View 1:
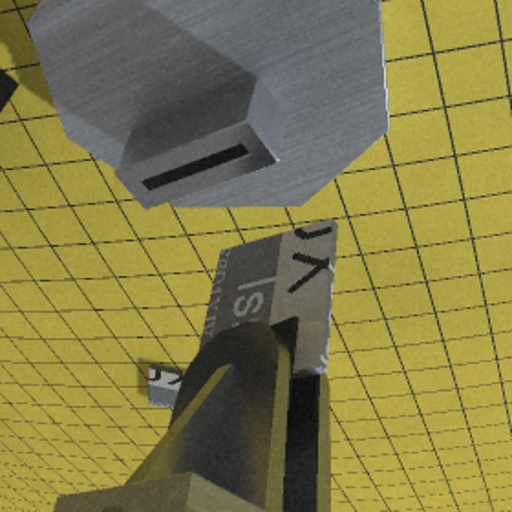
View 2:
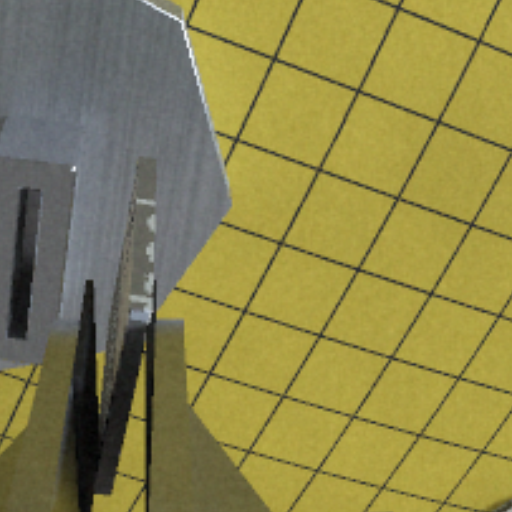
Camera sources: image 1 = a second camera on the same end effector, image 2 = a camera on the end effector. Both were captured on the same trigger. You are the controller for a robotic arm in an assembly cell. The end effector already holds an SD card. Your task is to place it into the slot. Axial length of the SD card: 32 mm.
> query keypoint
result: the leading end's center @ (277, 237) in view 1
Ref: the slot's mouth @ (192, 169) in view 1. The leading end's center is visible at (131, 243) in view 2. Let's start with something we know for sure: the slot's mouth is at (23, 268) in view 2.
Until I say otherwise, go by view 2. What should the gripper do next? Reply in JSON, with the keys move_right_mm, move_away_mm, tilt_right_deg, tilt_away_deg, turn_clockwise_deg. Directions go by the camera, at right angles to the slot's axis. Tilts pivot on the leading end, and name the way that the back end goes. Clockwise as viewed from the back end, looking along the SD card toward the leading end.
{"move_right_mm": -13.3, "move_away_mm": 13.0, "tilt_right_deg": 0, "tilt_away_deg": 0, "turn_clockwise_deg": -2}
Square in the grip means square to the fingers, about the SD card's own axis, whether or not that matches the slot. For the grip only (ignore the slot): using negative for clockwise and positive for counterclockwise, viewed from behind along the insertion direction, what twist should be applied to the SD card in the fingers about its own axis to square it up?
10°
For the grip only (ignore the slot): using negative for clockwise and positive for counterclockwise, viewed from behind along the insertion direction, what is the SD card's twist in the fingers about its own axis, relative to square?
-10°
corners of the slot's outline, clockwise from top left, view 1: (140, 182), (241, 144), (249, 154), (148, 191)
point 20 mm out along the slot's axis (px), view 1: (169, 244)
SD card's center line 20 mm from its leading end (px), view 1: (264, 323)
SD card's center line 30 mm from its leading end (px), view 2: (120, 397)
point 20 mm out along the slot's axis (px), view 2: (2, 354)
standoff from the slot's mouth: 11 mm
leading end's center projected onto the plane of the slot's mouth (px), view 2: (134, 202)
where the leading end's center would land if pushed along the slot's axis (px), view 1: (284, 197)
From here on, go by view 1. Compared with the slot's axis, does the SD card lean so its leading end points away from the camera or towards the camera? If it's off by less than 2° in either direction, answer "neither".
neither
